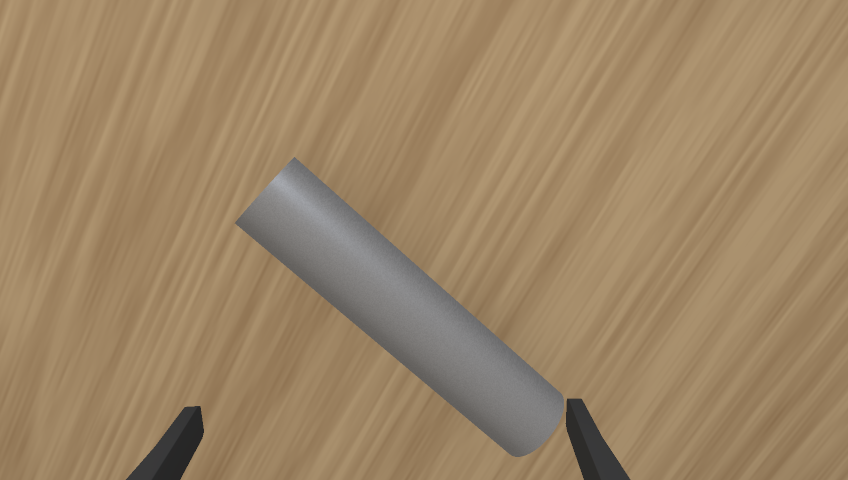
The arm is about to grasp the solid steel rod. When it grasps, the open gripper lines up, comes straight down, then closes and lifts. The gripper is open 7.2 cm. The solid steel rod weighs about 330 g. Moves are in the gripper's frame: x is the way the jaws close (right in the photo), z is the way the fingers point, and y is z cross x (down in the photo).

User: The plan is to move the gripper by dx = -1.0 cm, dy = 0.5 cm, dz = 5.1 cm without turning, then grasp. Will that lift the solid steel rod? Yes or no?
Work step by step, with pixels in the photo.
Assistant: Open fingertips: (229, 331) and (492, 326)
Their height above the table: 1.5 cm
Way in: clear.
The fingers overlap it by 0.8 cm from their tips.
They meet a corner or a slope.
That's too steep for friction to hold.
Answer: No
